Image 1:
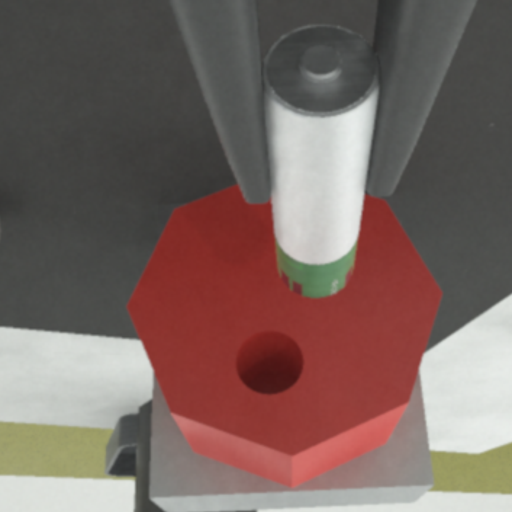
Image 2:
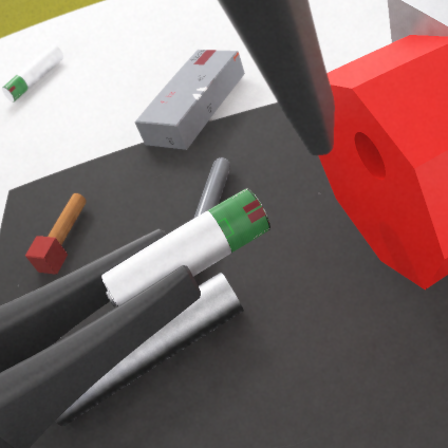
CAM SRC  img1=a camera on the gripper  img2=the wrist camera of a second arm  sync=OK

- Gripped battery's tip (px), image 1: [315, 264]
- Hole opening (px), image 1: [269, 362]
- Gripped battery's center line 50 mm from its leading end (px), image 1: [320, 68]
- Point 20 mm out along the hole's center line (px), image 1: [266, 327]
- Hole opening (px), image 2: [369, 156]
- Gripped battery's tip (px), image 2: [258, 208]
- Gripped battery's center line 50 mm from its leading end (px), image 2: [113, 297]
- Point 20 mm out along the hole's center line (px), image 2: [312, 188]
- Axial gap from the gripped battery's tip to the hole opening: 34.5 mm
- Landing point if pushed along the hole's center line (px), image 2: [354, 154]
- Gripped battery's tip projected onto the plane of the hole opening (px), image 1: [310, 335]
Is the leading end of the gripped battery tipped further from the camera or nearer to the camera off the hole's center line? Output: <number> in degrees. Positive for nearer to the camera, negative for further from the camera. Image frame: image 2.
-2
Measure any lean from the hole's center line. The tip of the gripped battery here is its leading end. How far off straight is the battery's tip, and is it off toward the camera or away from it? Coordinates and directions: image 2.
2°, away from the camera
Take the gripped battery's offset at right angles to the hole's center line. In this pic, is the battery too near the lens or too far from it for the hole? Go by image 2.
Too far
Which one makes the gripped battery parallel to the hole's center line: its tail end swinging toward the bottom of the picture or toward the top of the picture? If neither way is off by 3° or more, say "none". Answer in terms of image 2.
none
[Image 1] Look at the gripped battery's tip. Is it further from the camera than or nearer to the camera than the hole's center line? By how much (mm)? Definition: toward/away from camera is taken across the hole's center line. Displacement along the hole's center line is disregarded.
Further, 6.7 mm
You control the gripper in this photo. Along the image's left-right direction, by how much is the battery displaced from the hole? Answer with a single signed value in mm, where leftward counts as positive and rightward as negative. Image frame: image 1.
-9.6 mm
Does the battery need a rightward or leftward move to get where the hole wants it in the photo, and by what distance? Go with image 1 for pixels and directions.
Leftward, 9.6 mm
